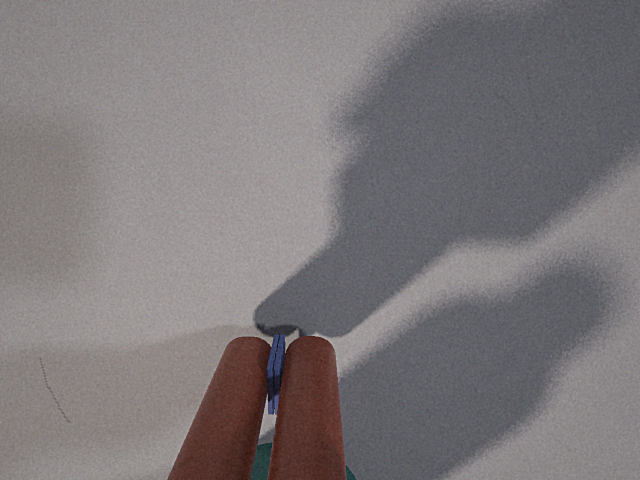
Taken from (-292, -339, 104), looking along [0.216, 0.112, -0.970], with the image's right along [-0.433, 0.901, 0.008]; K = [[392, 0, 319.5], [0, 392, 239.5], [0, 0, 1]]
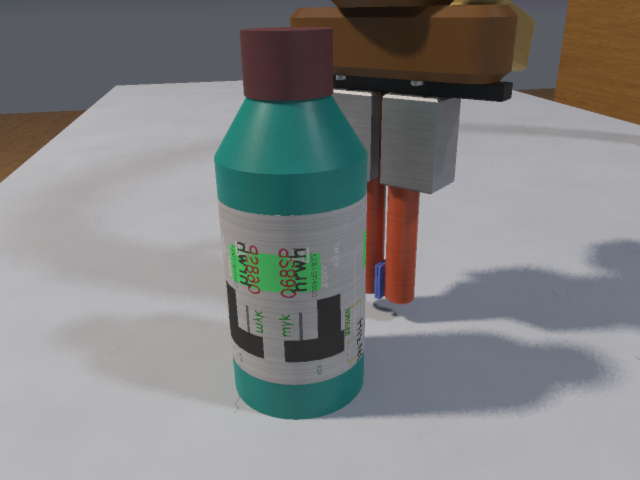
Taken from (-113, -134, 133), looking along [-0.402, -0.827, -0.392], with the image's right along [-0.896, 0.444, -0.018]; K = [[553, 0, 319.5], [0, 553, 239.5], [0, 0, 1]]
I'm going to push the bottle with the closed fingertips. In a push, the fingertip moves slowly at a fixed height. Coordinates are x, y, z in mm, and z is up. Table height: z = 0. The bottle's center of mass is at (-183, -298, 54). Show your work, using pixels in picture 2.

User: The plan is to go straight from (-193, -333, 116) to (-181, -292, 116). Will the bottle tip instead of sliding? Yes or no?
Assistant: Center of mass: (294, 249)
Path: (274, 55) to (291, 67)
The push is 116 mm up, and the edge of the base is 25 mm past the center of mass.
Tipping takes table friction over about 0.2, and most tables have more.
Answer: Yes
